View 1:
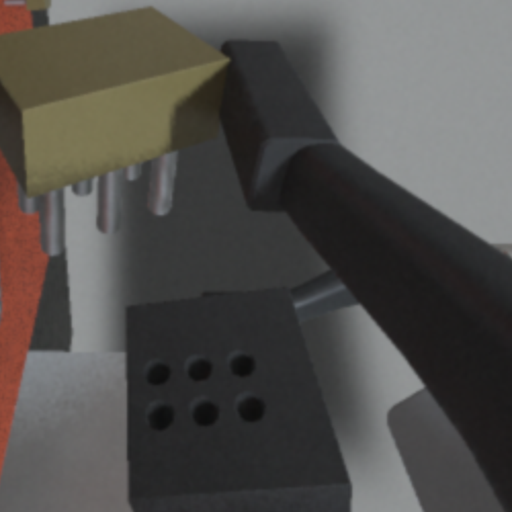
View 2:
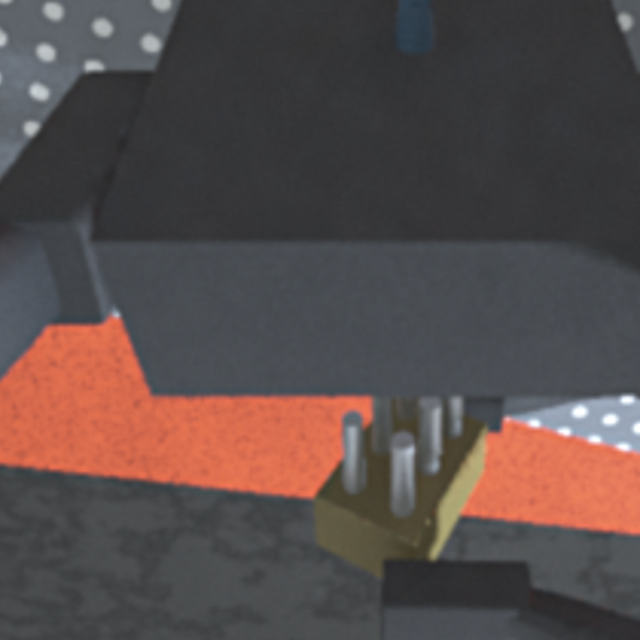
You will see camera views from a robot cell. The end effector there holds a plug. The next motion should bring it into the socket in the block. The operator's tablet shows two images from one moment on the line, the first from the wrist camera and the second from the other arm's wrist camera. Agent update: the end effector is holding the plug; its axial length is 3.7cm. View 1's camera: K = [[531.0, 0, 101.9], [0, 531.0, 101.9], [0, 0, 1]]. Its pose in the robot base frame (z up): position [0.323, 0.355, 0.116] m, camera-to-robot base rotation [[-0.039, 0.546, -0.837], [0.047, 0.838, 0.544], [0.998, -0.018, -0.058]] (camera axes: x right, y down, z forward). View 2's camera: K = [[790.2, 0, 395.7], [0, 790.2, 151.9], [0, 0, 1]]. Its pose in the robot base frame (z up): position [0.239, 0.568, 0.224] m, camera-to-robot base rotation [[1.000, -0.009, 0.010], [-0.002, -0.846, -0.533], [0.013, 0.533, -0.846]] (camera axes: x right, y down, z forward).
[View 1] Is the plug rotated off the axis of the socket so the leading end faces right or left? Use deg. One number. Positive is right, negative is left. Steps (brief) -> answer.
Leading end at (94, 206)
30 mm back along its center line: (98, 82)
If it were straight, that would be at (56, 85)
The difference has a component of 41.3 px right
At about 5.62 px/mm, that's 41.3 / 5.62 = 7.3 mm
Its back end leans asin(7.3 / 30) = 14° that way, so its leading end points left
Answer: -14

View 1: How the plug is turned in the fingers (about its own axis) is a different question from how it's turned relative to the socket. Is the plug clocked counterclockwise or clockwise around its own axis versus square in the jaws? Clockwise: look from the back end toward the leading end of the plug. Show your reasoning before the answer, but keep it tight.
Across its leading end, its midline runs from (33, 227) to (150, 187)
Square in the fingers, that would run from (29, 204) to (160, 208)
So it's rolled about 28° counterclockwise
Answer: Counterclockwise

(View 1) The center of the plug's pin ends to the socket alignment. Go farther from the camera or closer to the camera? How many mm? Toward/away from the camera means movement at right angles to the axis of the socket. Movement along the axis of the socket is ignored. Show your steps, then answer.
View 1: leading end at (94, 206), socket at (201, 388)
View 2: leading end at (405, 391), socket at (411, 199)
Let g be the gap along the axis, d the offset away from view 1's camera, and s the offset to the right in view 1
s ≈ -12.8 mm
In view 1 it looks 36.2 mm out along the axis: 0.48 g + 0.87 d + 0.07 s = 36.2
In view 2 it looks 41.3 mm out along the axis: 0.7 g - 0.11 d + 0.71 s = 41.3
Solving: g = 72.4 mm, d = 2.7 mm
Answer: Closer, 2.7 mm

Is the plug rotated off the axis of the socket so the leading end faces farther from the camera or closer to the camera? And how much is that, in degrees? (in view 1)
Farther, 3°

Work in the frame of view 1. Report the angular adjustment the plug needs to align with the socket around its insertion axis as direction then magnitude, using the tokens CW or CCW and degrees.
CW 29
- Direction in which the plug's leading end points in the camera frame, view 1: [-0.03, 0.84, 0.54]
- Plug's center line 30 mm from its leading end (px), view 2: (404, 486)
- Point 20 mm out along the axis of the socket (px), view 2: (410, 287)
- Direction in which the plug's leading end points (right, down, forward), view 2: [0.00, -0.88, -0.47]
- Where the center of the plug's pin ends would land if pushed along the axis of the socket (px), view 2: (409, 138)
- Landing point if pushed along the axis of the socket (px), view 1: (154, 392)
